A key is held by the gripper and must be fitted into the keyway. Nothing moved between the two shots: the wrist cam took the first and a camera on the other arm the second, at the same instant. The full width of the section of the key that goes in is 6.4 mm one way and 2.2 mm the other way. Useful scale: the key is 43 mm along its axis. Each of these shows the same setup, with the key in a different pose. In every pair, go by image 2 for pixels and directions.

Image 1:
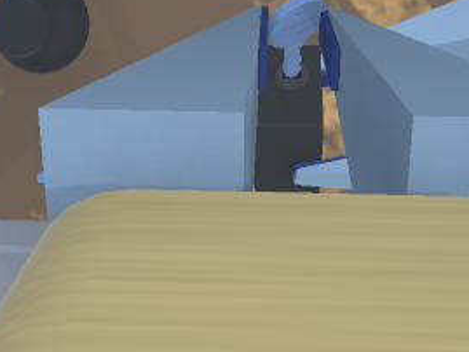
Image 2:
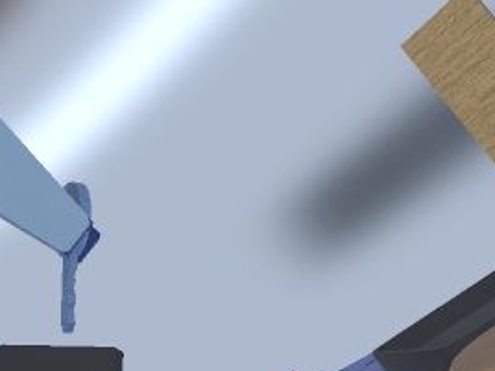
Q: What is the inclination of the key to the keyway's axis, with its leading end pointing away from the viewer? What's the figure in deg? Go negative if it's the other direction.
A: 3
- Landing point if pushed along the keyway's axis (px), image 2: [67, 347]
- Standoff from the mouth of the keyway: 4.3 mm

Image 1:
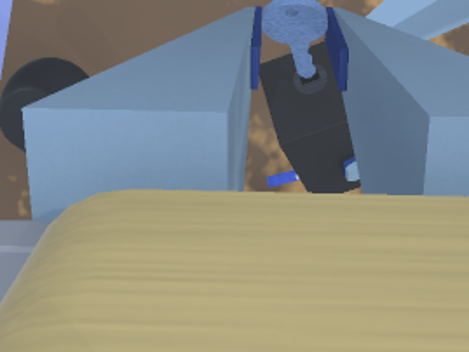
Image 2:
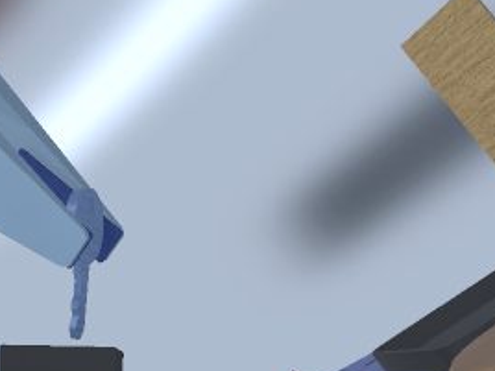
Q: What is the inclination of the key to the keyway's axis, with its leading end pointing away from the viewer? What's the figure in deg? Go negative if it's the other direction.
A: 4
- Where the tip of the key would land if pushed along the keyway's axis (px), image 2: [75, 347]
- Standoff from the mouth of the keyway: 2.6 mm
